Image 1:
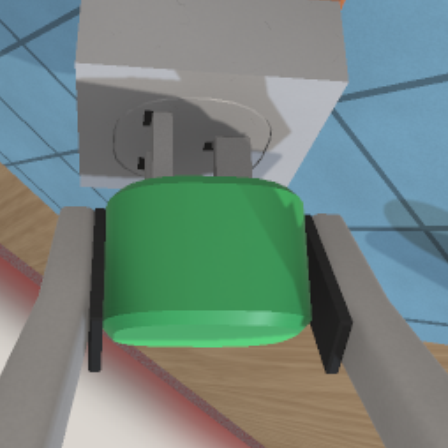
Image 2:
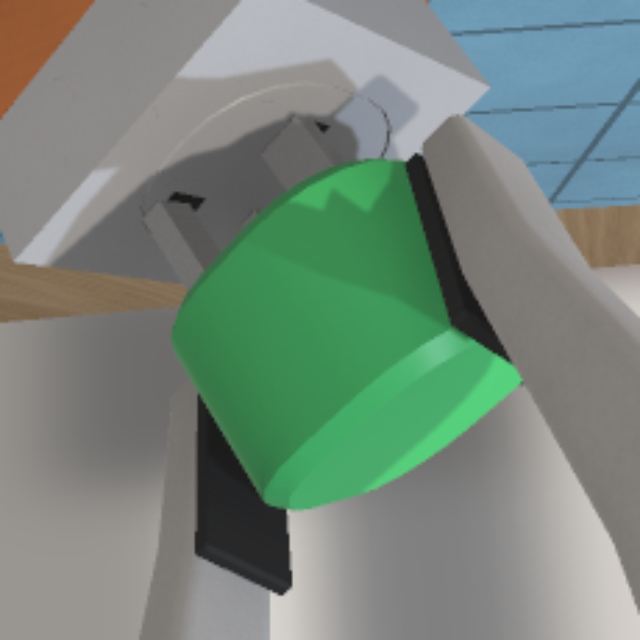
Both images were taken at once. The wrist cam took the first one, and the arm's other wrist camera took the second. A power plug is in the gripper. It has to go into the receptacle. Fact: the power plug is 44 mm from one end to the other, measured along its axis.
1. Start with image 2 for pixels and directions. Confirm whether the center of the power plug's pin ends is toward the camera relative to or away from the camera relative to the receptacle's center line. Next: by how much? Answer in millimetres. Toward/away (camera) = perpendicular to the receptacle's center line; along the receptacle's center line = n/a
toward, 6.2 mm
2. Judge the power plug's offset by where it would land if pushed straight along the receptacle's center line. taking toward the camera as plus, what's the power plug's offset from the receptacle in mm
+6.2 mm
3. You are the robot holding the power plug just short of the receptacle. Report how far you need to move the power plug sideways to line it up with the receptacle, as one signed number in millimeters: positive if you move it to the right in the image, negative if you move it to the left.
+2.0 mm
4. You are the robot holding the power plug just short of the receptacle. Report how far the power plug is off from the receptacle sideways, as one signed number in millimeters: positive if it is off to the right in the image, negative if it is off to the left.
-2.0 mm
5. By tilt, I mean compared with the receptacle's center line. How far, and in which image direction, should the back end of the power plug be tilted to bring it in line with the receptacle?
5° to the left
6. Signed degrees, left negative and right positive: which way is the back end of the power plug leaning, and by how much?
+5°
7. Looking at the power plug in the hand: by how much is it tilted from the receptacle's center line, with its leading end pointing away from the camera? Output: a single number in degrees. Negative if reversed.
-5
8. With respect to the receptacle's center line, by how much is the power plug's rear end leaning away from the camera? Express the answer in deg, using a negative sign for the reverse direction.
5
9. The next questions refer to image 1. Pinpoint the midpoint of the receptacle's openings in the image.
(190, 145)
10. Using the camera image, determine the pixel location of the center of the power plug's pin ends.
(198, 137)
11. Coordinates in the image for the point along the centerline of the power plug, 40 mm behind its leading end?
(202, 315)
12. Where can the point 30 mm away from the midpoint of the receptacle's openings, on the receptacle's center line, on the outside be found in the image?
(189, 266)
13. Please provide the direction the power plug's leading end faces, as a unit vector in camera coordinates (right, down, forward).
[0.00, -0.94, 0.34]
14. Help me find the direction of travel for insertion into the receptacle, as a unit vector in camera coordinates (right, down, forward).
[0.02, -0.90, 0.44]
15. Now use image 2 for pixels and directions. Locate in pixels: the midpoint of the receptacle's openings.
(271, 175)
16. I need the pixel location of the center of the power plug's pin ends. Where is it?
(252, 169)
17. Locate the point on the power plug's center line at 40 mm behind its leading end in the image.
(408, 392)
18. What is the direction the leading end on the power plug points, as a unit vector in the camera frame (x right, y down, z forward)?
[-0.52, -0.73, 0.44]
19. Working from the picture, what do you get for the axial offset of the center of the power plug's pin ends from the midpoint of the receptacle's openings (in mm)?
1.4 mm
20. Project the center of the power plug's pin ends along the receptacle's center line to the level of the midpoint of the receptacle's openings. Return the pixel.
(248, 162)
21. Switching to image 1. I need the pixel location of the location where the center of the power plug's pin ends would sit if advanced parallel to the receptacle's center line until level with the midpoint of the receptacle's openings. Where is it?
(198, 132)
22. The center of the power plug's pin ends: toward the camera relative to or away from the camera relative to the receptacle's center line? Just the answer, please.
toward
